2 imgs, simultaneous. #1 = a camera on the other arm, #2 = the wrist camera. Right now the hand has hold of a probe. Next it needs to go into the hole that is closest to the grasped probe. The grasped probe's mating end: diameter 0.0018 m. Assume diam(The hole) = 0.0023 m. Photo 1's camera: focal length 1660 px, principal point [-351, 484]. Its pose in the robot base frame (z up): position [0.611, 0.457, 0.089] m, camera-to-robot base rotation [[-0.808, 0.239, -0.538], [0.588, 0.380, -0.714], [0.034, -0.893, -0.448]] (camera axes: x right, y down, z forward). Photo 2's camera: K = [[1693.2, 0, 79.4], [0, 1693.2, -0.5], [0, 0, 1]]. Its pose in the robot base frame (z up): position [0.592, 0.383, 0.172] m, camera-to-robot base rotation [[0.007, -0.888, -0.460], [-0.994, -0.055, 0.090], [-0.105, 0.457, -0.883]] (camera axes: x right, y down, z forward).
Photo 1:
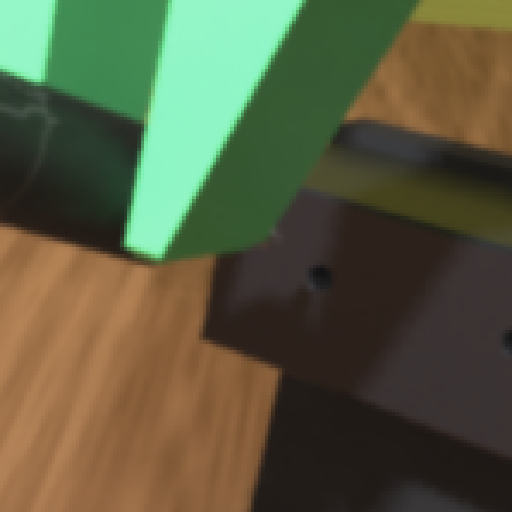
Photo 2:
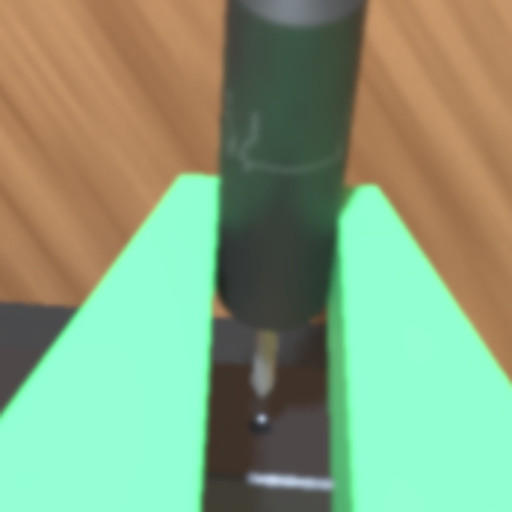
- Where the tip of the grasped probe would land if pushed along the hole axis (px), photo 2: [257, 459]
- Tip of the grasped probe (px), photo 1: [281, 241]
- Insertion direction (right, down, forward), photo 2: [-0.01, 0.89, 0.46]
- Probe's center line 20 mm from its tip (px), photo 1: [155, 199]

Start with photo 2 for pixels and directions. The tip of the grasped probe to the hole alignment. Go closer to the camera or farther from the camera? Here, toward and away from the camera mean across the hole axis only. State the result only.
Farther
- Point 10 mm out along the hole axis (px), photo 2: [266, 346]
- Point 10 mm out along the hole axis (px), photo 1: [252, 297]
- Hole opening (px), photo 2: [260, 426]

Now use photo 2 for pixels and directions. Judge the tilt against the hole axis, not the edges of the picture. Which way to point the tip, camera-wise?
Toward the camera.
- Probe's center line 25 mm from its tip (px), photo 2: [275, 244]
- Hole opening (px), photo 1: [320, 278]
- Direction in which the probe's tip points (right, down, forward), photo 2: [0.03, 0.69, 0.73]
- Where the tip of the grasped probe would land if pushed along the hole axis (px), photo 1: [334, 227]
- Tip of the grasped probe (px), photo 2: [261, 397]

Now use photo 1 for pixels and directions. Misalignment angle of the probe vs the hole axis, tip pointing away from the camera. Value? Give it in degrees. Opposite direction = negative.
+10.3

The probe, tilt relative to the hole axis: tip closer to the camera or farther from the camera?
Farther
